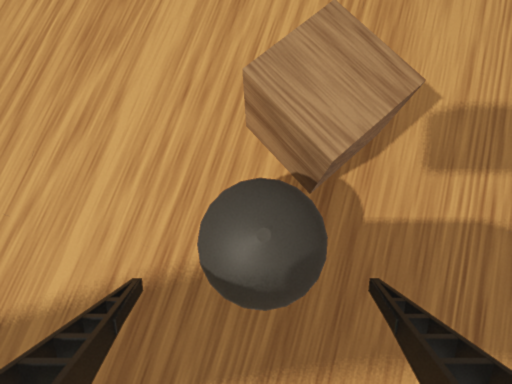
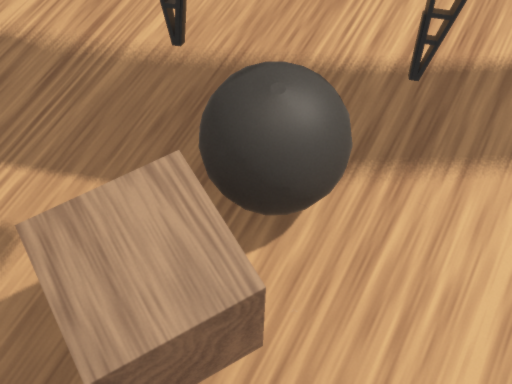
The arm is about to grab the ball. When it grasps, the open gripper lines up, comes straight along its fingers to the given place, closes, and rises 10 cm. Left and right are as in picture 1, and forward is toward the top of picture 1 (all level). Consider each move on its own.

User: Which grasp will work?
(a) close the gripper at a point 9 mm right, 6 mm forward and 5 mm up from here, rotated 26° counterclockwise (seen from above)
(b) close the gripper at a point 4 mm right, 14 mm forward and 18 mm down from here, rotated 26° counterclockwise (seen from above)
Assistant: (b)

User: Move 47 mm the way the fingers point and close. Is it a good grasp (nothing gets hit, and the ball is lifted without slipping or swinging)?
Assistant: Yes

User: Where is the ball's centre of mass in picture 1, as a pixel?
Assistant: (262, 242)

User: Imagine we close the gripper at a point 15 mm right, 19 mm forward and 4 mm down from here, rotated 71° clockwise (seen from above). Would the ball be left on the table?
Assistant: Yes

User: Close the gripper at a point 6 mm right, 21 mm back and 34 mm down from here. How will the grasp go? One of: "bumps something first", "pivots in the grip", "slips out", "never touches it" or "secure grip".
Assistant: never touches it

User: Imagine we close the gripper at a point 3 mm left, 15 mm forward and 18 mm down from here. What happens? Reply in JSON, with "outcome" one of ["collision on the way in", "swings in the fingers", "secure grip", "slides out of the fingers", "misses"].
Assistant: {"outcome": "secure grip"}

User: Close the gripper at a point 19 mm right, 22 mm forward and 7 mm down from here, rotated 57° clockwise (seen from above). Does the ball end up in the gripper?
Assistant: No.

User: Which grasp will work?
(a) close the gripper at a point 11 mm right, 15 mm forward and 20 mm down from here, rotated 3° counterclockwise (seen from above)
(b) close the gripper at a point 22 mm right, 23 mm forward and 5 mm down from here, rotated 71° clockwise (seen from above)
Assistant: (a)

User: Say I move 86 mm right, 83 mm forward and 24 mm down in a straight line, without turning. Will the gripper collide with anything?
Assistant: Yes.

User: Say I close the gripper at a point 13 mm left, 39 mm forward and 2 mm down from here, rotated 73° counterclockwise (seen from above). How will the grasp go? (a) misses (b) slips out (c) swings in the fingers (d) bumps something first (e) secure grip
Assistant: d

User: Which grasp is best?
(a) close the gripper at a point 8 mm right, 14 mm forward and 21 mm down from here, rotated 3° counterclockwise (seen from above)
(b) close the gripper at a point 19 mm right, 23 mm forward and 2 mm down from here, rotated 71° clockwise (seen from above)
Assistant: (a)

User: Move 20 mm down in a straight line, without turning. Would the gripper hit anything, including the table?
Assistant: No
